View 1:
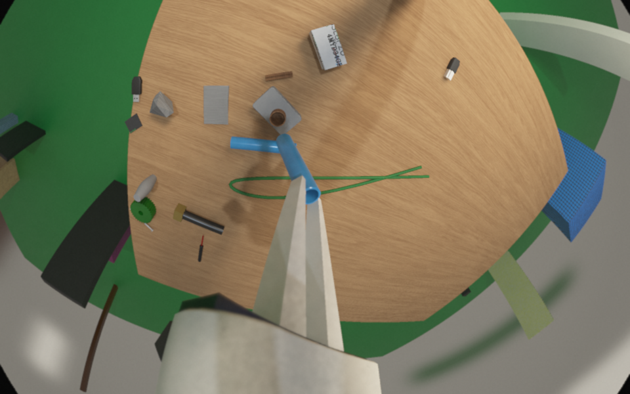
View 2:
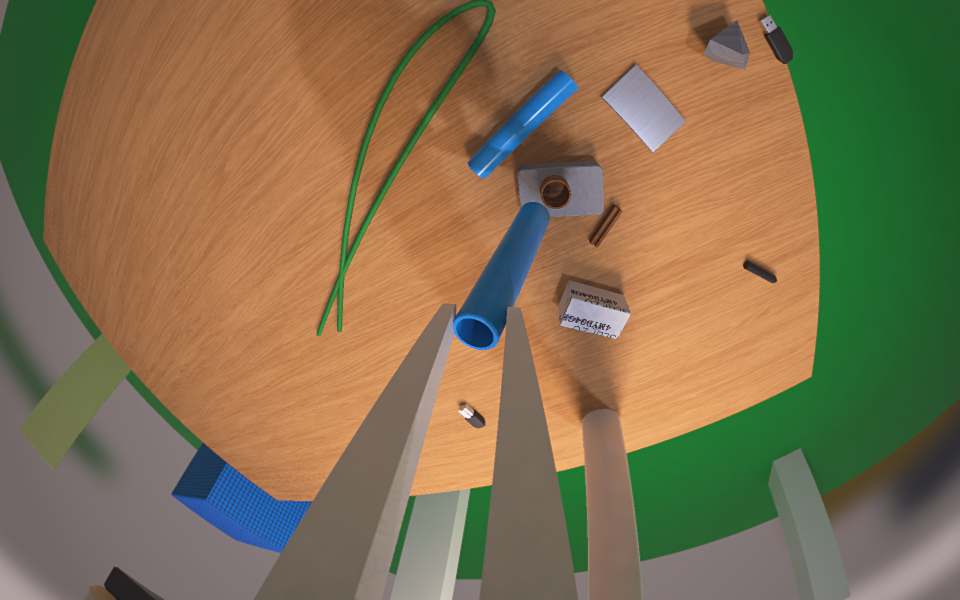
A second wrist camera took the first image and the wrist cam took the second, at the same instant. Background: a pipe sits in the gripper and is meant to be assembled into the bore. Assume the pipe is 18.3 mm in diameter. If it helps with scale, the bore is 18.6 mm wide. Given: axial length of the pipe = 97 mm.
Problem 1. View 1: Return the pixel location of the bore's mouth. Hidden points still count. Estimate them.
(277, 118)

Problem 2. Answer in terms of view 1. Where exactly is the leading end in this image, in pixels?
(283, 140)

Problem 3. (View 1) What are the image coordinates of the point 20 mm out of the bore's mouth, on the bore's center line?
(276, 123)

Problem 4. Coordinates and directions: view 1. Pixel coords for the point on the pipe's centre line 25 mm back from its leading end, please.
(288, 151)

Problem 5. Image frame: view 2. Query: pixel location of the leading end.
(534, 216)

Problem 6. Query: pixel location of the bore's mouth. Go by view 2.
(556, 194)

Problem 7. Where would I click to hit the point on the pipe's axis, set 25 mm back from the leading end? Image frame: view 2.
(523, 237)

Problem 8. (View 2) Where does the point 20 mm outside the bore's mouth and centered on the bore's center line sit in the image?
(558, 203)

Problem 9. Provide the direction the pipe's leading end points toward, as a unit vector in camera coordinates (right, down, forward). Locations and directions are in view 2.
[0.34, -0.62, 0.70]

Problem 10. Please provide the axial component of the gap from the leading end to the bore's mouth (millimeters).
47

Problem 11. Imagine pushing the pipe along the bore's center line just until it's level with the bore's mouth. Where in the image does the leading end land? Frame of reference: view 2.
(533, 193)

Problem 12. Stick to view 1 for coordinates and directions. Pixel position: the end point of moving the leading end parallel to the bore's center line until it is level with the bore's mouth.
(284, 128)

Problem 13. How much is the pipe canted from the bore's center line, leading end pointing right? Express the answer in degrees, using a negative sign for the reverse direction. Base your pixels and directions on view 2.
14.5

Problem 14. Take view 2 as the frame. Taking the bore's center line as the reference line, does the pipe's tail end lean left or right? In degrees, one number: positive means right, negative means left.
-14.5

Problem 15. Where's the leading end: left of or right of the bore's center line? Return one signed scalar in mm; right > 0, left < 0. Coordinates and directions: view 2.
-16

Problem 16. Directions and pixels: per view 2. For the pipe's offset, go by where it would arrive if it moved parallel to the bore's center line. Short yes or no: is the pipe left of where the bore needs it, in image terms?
Yes

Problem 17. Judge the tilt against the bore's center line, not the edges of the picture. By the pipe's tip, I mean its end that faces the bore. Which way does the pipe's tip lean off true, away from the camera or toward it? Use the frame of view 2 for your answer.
Toward

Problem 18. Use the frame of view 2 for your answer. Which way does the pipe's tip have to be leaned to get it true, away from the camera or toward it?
Away

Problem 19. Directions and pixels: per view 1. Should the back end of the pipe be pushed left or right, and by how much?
Left, 14.0°

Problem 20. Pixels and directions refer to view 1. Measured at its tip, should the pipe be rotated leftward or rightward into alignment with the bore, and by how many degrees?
Rightward, 14.0°
